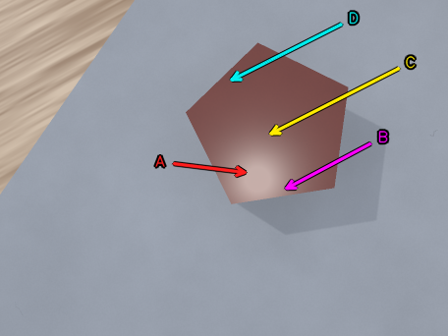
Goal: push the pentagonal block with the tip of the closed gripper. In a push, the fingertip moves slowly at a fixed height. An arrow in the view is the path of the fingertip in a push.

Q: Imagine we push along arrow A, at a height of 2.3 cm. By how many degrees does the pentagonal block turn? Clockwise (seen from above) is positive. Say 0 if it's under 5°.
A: -26
